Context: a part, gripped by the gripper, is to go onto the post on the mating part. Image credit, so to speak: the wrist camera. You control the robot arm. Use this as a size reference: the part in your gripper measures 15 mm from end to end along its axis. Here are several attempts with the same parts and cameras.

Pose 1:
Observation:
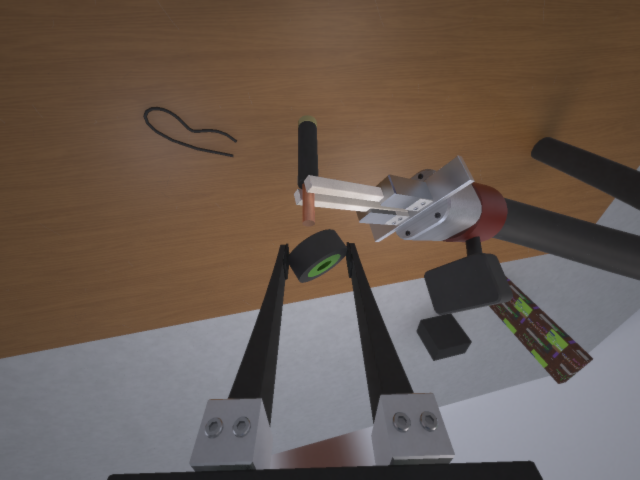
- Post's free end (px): (308, 223)

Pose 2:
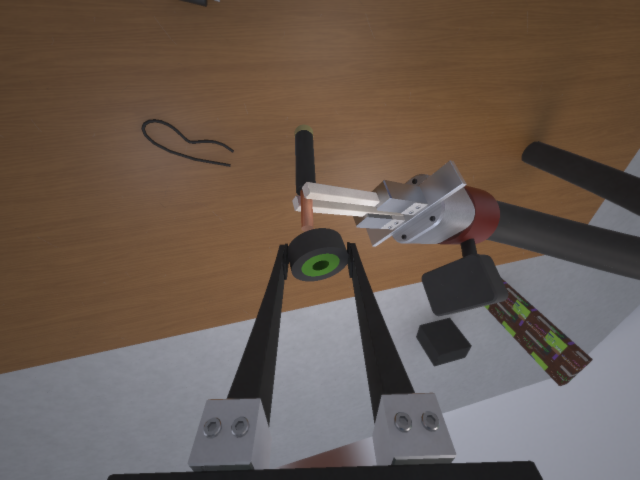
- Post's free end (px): (307, 228)

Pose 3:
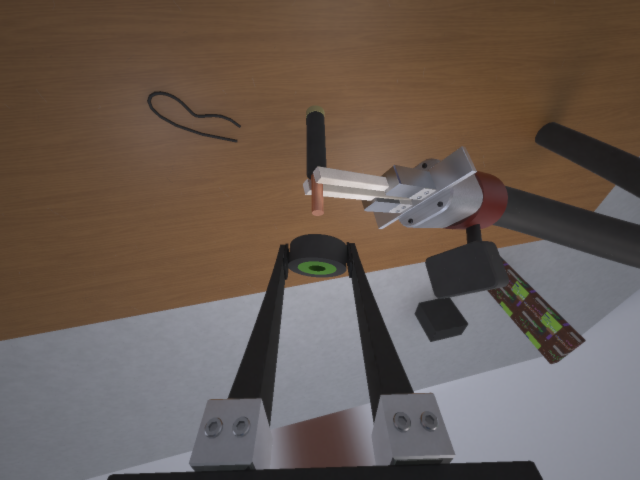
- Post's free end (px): (317, 213)

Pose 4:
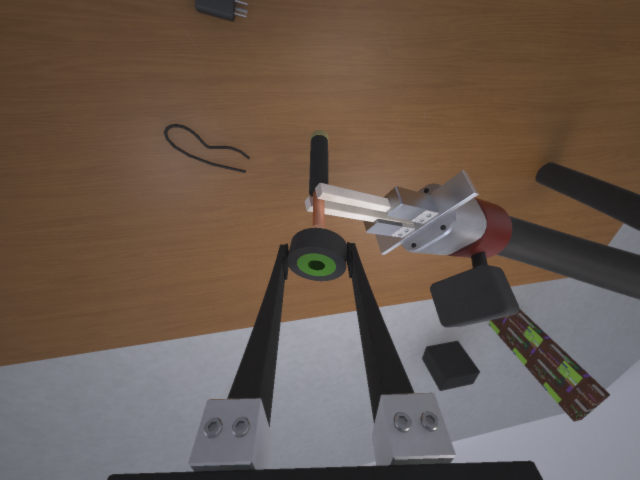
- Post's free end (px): (318, 227)

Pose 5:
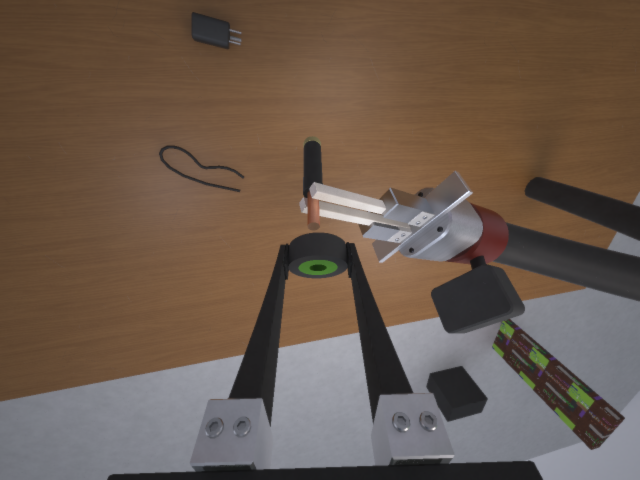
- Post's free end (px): (313, 226)

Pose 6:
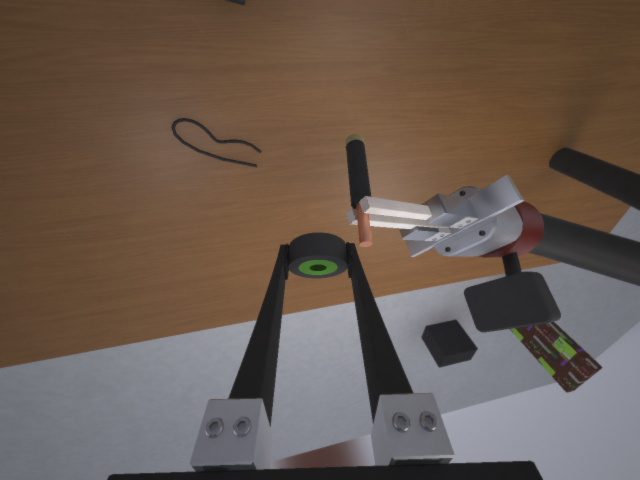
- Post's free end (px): (366, 244)

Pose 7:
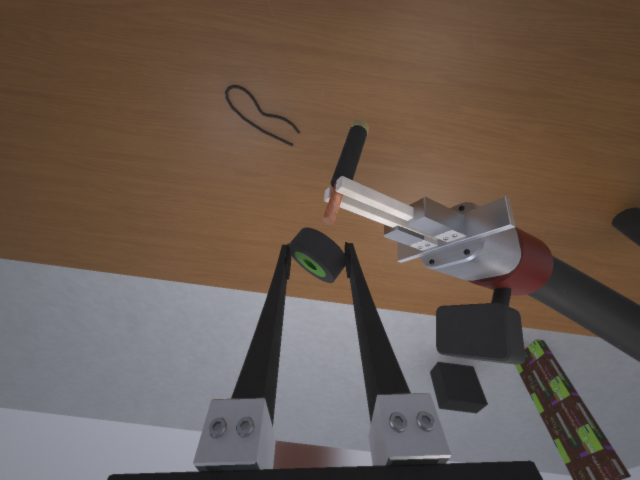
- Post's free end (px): (328, 220)

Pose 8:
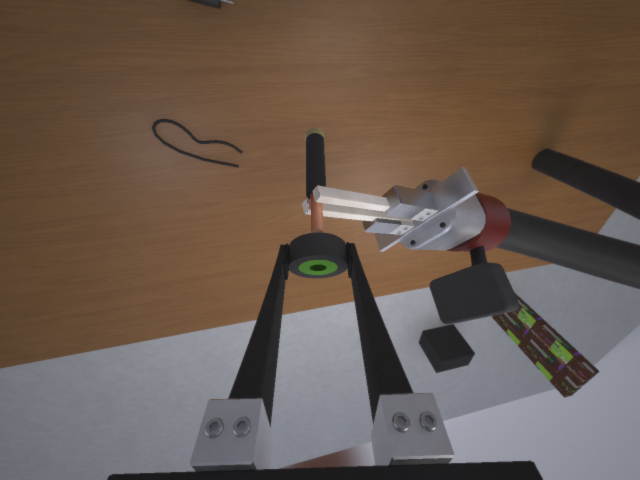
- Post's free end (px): (317, 232)
